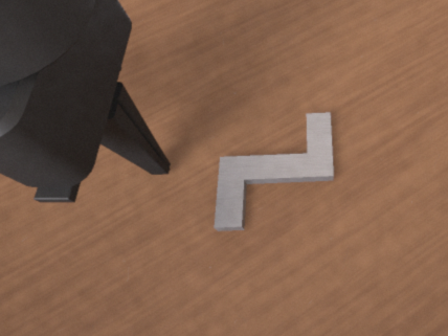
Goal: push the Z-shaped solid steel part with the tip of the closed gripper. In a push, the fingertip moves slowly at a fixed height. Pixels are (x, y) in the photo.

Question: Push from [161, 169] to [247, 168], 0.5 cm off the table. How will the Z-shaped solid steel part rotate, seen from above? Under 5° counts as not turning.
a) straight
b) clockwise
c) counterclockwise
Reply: a

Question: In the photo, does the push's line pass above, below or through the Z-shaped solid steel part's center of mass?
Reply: Through it

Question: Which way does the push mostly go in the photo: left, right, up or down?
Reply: right
